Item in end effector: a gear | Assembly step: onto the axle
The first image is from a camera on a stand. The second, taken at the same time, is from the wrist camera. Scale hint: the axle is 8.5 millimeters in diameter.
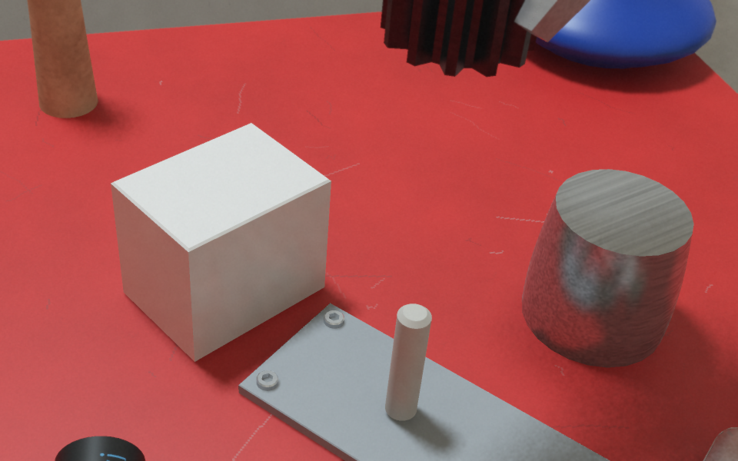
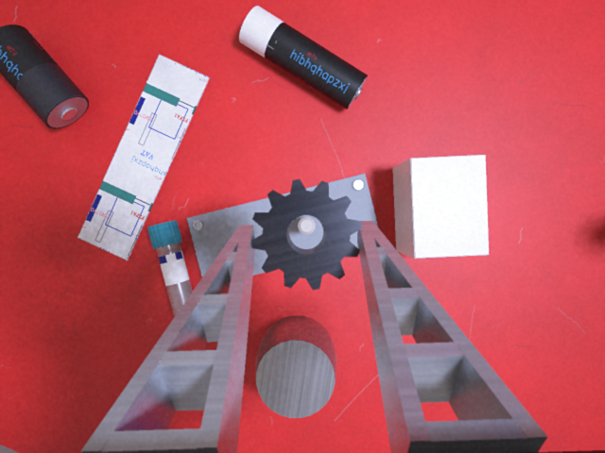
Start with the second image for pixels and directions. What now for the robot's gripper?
It's lined up and straight, so push it straight on.
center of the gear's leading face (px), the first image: (457, 36)
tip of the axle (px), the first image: (415, 312)
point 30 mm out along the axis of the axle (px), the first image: (429, 216)
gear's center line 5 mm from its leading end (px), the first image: (460, 13)
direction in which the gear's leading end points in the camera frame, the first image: [-0.08, 0.76, 0.64]
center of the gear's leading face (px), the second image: (306, 232)
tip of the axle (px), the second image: (306, 225)
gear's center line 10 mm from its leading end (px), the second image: (306, 233)
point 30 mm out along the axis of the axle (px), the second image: (306, 227)
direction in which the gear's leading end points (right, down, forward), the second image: [0.01, -0.03, 1.00]
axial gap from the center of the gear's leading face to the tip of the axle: 75.3 mm
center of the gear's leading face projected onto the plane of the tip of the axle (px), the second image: (305, 225)
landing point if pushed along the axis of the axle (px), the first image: (415, 313)

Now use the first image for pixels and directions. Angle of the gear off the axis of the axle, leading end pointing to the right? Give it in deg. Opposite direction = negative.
0
